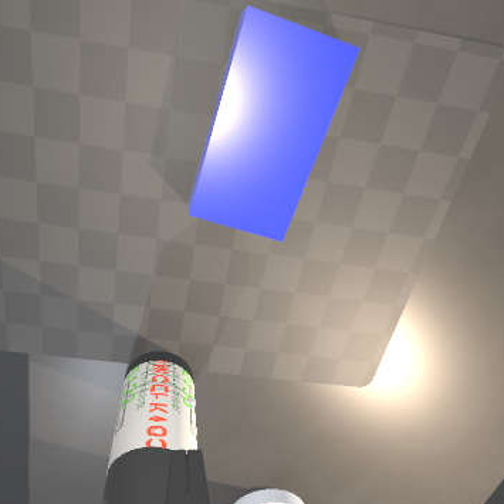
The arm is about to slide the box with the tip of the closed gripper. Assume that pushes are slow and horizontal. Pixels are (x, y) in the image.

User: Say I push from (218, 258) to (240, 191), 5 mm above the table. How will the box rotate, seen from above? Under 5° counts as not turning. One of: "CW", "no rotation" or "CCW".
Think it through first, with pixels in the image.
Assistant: In the image, it goes mostly up.
The center of mass is at (263, 136).
The push's line passes through the center of mass.
Pushing up, through the center of mass, slides it with almost no turn.
Answer: no rotation
